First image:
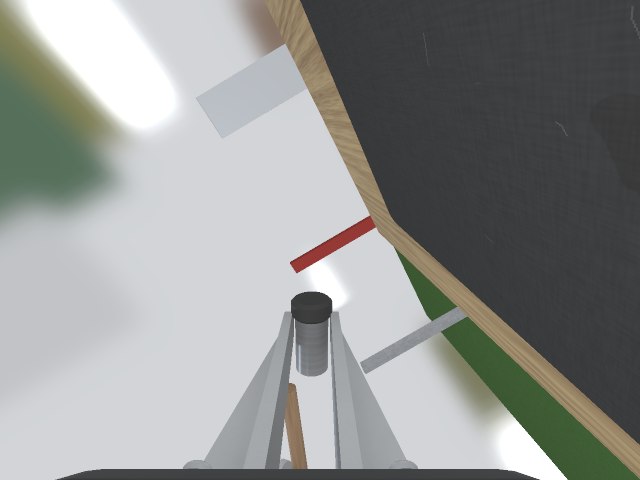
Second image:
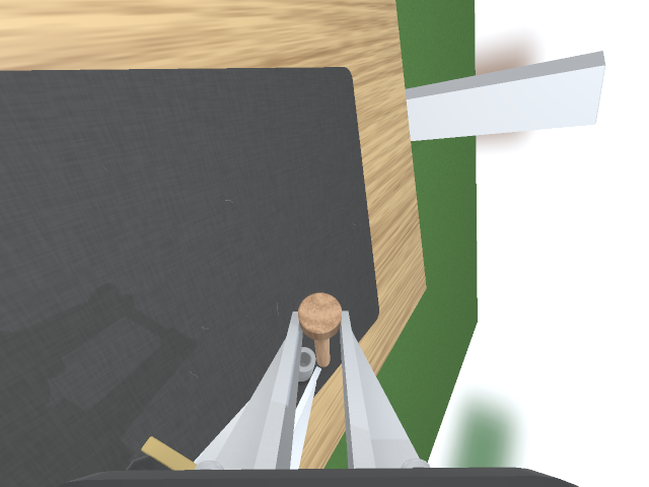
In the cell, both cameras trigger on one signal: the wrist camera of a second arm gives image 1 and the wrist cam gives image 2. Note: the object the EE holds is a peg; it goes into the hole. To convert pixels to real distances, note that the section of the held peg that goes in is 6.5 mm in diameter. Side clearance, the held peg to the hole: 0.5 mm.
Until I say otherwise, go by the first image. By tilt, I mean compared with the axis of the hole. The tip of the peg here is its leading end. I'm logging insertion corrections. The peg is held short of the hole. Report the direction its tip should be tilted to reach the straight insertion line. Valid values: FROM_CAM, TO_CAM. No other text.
TO_CAM

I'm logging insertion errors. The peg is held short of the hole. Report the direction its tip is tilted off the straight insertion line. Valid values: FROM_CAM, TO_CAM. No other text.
FROM_CAM

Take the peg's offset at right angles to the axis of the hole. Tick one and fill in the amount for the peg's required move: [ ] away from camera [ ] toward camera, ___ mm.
Toward camera, 1.7 mm

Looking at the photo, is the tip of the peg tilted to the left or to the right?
To the left.

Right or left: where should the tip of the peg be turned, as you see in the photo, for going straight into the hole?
right

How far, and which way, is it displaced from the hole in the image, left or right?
9.8 mm left

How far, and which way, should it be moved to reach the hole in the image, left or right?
9.8 mm right

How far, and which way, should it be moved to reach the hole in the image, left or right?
9.8 mm right
